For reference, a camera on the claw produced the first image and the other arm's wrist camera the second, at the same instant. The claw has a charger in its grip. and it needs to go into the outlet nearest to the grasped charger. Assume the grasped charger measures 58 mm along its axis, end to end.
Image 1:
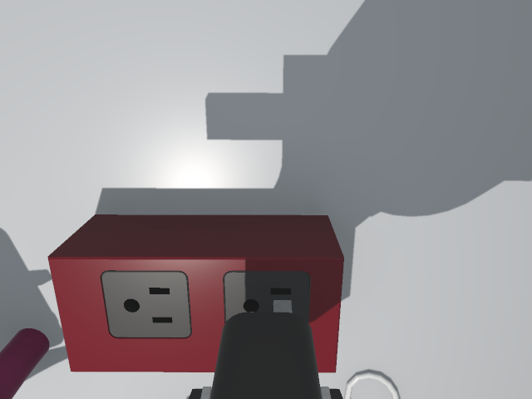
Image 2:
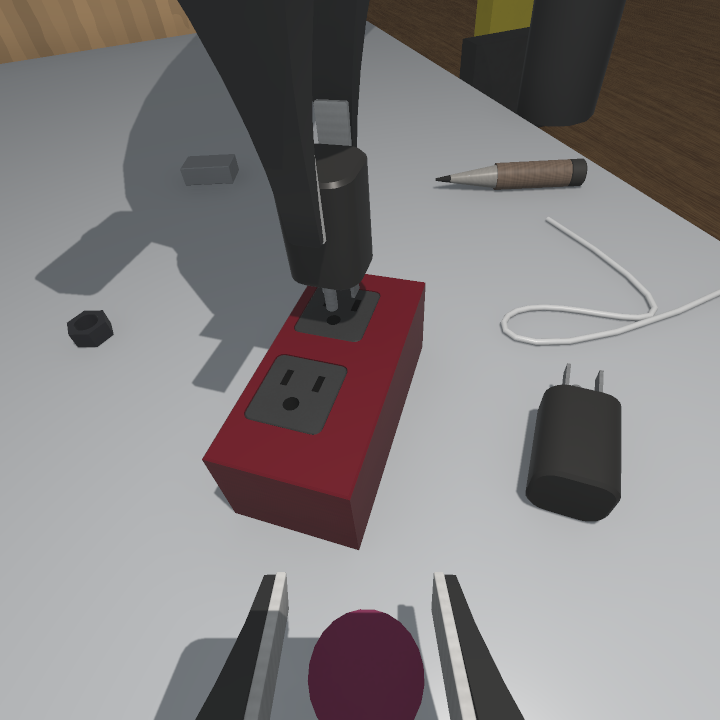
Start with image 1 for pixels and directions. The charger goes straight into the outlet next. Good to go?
Yes. It's lined up and straight, so guide it straight in.
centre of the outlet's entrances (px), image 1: (266, 306)
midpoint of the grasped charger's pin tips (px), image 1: (267, 316)
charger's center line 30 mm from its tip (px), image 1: (266, 379)
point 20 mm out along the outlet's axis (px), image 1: (266, 341)
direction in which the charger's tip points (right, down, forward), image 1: [0.01, -0.33, 0.94]
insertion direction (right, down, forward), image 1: [0.01, -0.33, 0.94]
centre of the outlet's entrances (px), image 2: (338, 310)
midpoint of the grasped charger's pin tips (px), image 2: (337, 299)
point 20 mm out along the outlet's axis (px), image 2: (333, 272)
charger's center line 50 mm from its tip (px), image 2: (321, 185)
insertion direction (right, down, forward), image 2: [0.07, 0.67, 0.74]
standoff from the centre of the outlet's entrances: 6 mm
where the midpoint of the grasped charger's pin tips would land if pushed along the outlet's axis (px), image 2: (338, 310)
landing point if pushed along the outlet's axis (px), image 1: (267, 306)
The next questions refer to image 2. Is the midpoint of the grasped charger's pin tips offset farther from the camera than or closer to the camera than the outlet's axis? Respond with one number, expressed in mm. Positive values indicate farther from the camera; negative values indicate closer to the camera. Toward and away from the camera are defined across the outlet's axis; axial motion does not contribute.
0
